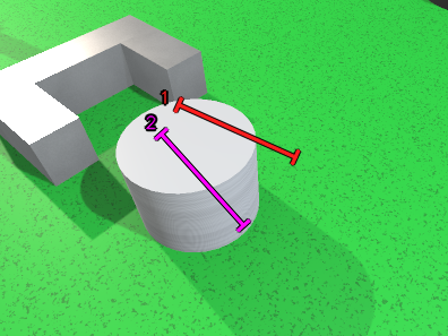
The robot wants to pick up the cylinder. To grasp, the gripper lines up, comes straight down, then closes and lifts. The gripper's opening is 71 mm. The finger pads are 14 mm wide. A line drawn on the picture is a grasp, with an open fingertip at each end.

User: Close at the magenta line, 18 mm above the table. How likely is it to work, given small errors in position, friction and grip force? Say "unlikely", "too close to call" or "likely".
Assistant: likely
